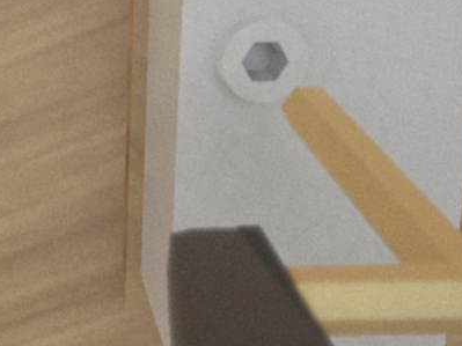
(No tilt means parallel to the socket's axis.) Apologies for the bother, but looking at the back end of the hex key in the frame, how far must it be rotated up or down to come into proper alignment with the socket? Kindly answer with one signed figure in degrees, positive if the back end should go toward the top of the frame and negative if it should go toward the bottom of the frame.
+7°
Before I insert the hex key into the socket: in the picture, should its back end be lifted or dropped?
Lifted
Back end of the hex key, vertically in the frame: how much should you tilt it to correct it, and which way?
7°, up
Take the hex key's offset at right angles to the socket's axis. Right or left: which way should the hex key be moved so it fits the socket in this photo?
right
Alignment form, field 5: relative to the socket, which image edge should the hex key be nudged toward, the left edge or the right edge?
Right edge
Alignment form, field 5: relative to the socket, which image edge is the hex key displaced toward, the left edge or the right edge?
Left edge
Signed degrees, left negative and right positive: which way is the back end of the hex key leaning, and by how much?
+4°
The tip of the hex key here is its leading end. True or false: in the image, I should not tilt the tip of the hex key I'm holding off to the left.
True
